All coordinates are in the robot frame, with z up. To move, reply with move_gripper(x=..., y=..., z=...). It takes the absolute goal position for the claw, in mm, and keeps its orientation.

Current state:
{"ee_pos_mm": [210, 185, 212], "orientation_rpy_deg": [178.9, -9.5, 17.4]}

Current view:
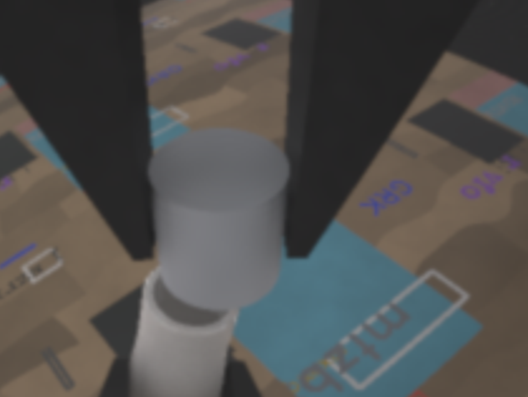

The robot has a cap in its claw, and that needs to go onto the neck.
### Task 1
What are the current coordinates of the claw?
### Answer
[210, 185, 212]

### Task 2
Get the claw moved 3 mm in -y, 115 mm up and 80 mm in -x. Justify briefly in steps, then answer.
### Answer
Now at [210, 185, 212]
Move by [-80, -3, 115]
x: 210 - 80 = 130
y: 185 - 3 = 182
z: 212 + 115 = 327
So: move_gripper(x=130, y=182, z=327)
